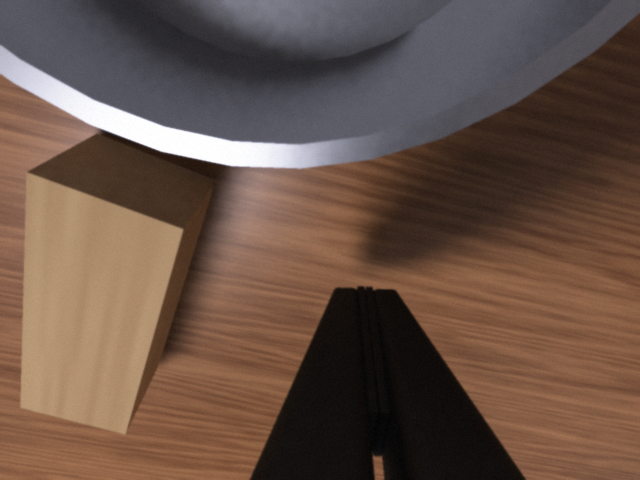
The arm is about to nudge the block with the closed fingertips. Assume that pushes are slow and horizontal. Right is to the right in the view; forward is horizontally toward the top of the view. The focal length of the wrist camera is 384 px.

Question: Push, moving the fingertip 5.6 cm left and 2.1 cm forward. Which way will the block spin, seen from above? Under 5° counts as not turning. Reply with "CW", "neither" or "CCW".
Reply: CCW

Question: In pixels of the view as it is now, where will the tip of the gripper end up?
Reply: (113, 229)

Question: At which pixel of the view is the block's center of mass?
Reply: (112, 300)

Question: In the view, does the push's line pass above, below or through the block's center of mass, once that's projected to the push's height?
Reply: Above it
